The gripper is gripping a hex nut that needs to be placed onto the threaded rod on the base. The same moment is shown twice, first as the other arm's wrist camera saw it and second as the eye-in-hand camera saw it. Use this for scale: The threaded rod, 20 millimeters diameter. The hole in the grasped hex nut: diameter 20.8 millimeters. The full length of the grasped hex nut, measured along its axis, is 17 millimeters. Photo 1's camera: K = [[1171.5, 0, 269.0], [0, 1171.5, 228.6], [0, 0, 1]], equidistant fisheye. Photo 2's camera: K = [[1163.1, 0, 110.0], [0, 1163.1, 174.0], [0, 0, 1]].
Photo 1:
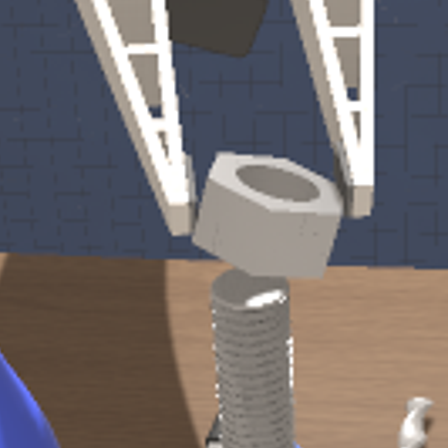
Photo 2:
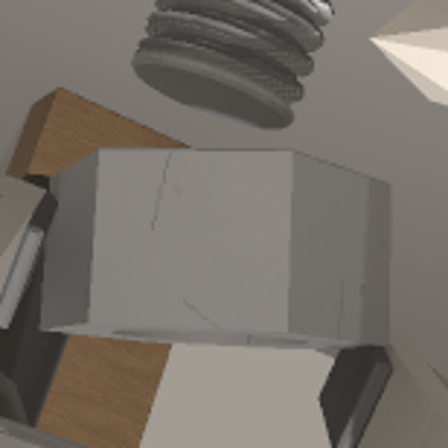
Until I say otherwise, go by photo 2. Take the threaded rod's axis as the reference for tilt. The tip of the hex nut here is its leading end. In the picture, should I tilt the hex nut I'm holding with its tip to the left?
No
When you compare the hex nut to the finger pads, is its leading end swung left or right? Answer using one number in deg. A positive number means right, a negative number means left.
-18
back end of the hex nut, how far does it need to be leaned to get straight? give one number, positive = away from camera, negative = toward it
+3°
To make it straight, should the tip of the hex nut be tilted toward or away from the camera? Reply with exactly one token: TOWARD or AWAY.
TOWARD
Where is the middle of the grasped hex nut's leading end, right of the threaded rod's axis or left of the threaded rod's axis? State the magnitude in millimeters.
right, 3.8 mm
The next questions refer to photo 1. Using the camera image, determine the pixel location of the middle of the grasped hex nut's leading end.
[260, 246]
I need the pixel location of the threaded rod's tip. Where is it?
[249, 285]
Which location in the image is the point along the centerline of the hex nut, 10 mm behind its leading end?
[270, 209]
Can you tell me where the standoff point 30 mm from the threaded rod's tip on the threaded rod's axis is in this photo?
[242, 175]
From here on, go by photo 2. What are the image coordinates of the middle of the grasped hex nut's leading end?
[215, 179]
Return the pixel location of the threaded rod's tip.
[209, 97]
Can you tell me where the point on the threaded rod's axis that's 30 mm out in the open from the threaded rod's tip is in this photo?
[112, 351]
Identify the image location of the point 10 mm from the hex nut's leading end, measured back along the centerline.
[211, 271]
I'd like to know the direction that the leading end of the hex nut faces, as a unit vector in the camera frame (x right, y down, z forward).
[0.06, -0.98, 0.19]
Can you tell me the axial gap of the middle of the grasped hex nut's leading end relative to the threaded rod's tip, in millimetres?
8.8 mm
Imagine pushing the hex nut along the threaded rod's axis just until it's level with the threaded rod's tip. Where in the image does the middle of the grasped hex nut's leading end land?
[243, 104]
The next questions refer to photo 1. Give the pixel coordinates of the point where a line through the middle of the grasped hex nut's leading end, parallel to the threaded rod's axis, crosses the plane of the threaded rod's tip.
[262, 277]
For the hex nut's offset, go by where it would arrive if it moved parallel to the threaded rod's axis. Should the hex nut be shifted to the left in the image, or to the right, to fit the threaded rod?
It should be shifted to the left.
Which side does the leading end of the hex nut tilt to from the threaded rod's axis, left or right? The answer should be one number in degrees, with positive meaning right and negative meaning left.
-17
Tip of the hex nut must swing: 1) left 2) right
2
